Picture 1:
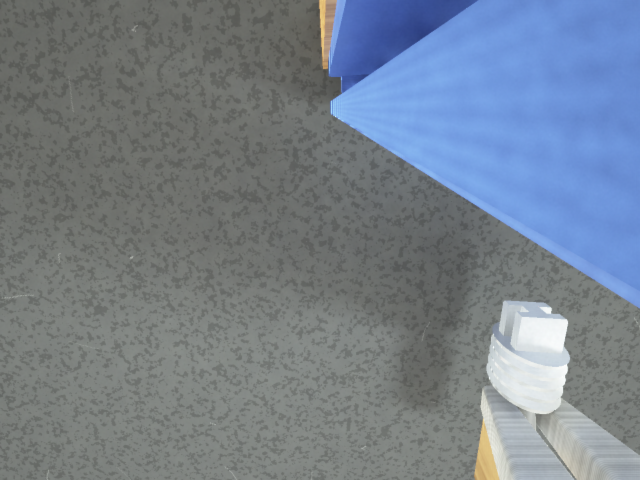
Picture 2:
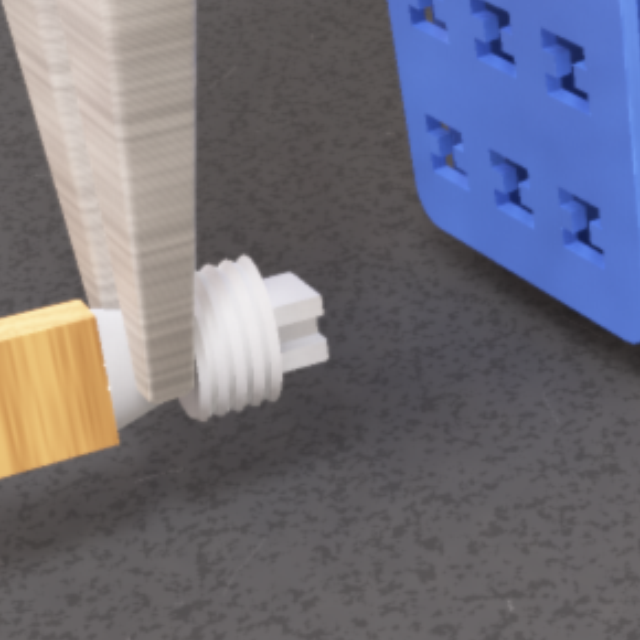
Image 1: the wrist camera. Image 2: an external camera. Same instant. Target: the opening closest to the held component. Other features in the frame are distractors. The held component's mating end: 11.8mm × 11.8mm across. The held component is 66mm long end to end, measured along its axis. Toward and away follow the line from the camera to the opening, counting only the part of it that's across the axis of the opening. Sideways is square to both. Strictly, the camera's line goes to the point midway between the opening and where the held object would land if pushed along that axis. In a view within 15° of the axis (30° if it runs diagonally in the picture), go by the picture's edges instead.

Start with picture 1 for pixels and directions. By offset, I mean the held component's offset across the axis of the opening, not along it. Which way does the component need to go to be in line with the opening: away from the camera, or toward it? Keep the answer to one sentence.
It needs to go away from the camera.
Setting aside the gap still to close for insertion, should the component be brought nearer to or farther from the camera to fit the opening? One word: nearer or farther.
farther
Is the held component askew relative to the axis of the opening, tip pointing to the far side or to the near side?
Far side
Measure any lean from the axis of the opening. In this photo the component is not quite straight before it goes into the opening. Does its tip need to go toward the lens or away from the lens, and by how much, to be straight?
Toward the lens, 8°
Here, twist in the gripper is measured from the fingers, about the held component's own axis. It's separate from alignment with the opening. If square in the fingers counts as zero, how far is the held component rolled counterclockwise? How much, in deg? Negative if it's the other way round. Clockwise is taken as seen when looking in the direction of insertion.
3
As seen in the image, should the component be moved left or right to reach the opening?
Right
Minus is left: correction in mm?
2.8 mm
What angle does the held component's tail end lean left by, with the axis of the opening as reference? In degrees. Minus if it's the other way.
2
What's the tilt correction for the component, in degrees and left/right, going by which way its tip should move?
2° left
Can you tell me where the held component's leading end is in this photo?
x=534, y=309
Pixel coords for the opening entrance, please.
x=575, y=100
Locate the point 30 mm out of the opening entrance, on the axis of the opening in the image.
x=558, y=223
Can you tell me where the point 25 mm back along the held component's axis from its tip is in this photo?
x=519, y=390
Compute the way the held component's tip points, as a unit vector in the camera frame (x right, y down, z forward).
[0.04, -0.97, -0.23]
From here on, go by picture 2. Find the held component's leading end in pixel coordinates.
x=310, y=315
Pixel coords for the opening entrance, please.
x=581, y=227
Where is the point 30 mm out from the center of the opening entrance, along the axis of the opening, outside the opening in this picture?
x=443, y=288
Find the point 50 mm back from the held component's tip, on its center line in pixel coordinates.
x=20, y=393
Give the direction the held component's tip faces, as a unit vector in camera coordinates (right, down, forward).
[0.83, -0.31, 0.46]
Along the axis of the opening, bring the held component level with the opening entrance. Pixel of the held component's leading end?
x=564, y=206
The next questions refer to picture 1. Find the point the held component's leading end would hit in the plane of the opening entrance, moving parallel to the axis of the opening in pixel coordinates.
x=561, y=101
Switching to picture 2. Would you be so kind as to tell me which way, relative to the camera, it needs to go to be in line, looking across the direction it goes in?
Toward the camera
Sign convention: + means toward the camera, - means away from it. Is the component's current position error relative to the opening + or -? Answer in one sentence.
The error is -.
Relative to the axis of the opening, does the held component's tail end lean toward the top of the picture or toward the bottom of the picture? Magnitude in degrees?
Up, 8°
